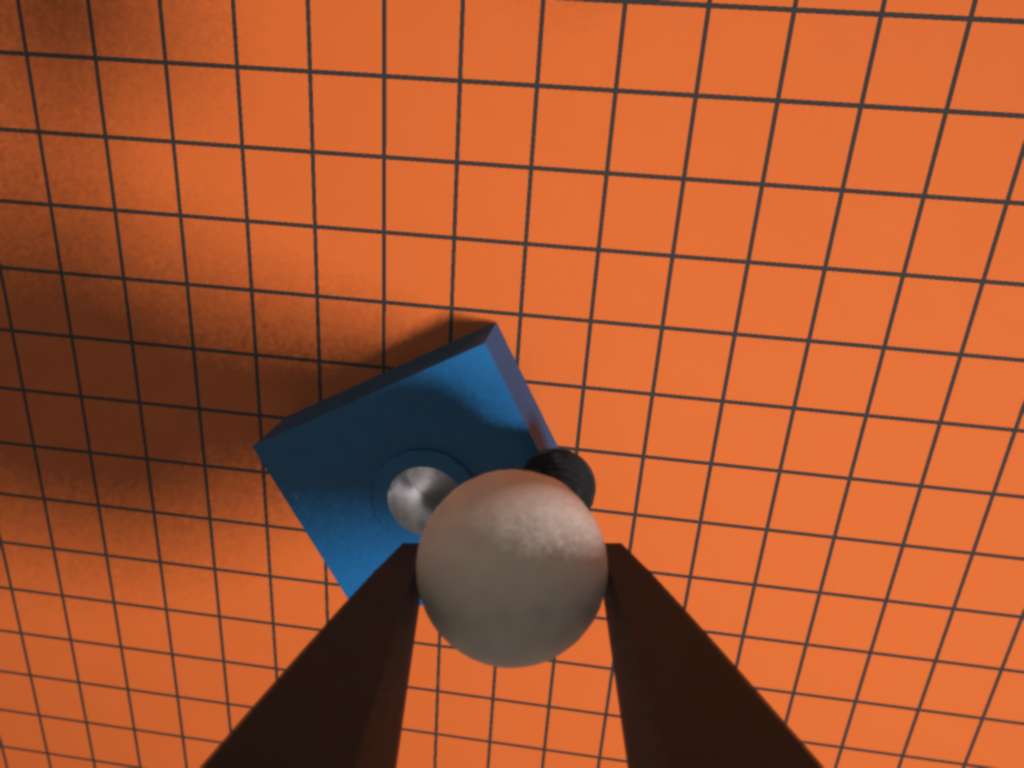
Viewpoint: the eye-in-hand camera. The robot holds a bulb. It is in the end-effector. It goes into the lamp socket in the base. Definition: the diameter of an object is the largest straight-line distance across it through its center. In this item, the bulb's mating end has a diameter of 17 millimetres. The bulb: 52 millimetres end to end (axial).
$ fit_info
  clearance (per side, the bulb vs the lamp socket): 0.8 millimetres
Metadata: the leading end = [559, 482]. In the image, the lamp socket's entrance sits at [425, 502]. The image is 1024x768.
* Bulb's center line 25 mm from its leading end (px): [529, 534]
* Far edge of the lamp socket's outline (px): [417, 534]
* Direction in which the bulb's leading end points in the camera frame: [0.28, -0.24, 0.93]
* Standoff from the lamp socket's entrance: 7 mm
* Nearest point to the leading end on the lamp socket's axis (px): [418, 516]
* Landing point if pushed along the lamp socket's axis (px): [560, 468]
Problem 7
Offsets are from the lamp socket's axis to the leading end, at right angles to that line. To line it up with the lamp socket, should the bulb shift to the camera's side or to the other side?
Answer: the other side
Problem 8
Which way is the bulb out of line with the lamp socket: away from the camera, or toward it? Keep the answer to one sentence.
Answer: It is out of line toward the camera.
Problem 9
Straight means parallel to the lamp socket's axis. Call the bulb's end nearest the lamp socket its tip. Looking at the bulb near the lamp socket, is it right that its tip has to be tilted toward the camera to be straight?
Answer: Yes
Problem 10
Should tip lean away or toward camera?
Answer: toward
